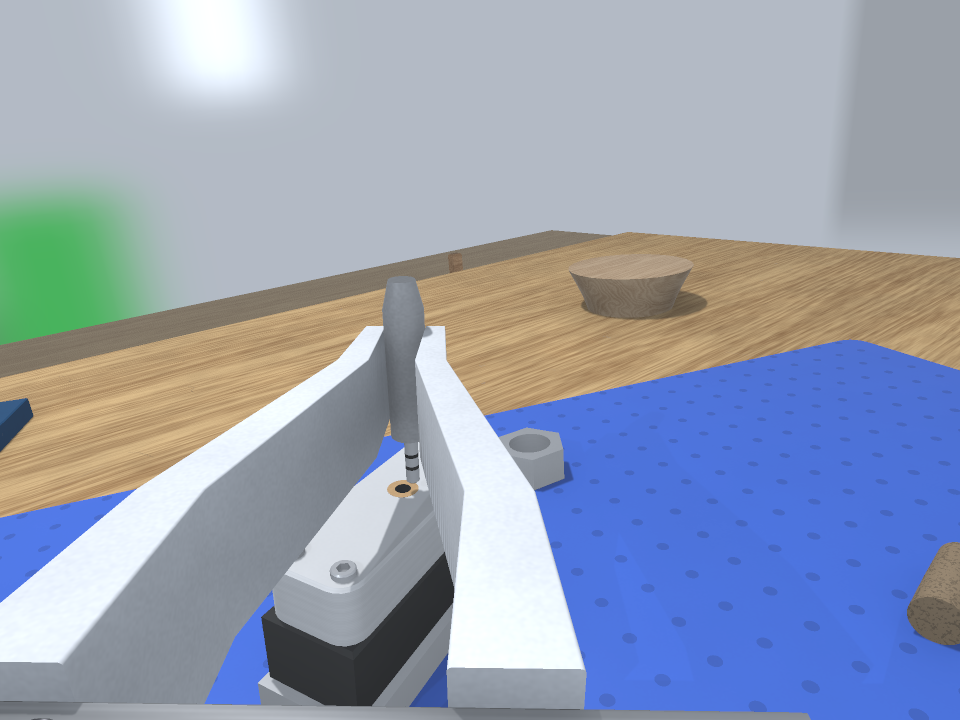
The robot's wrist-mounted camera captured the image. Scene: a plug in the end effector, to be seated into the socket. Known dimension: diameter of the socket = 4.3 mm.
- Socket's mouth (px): (402, 488)
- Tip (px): (413, 481)
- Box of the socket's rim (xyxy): [394, 484, 410, 493]
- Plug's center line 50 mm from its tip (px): (402, 297)
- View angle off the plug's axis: 57.7°
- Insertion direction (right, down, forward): [-0.01, 0.92, 0.38]
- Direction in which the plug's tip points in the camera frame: [0.01, 0.92, 0.38]
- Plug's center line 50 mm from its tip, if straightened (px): (407, 297)
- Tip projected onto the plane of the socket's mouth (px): (413, 491)

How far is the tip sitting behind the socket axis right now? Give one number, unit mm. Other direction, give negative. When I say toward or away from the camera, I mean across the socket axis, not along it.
-2

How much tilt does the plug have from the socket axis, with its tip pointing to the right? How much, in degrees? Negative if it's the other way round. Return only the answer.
1.4
